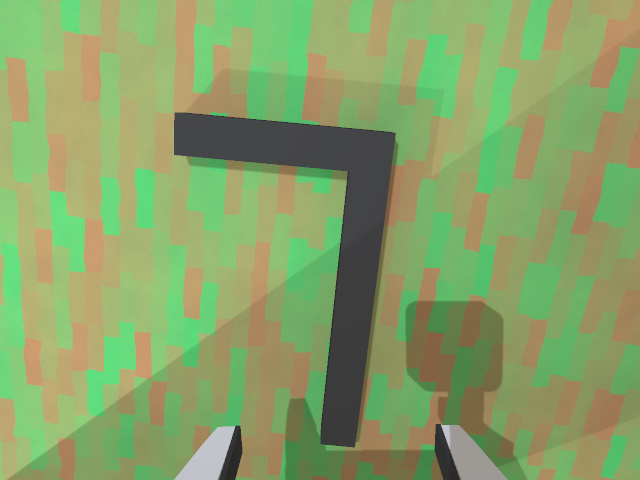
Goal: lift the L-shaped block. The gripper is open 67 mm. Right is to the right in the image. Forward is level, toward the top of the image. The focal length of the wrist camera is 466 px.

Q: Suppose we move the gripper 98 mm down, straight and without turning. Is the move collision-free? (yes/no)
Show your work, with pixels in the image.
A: Path of the gripper's tip: (337, 437) to (335, 318)
Height above the table: 90 mm to -7 mm
After 92 mm, a finger hits the table at (398, 314).
Answer: no

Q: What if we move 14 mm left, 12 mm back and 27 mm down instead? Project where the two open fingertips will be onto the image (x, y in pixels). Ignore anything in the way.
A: (221, 417) and (384, 416)

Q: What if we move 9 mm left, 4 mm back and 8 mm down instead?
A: (221, 432) and (404, 431)
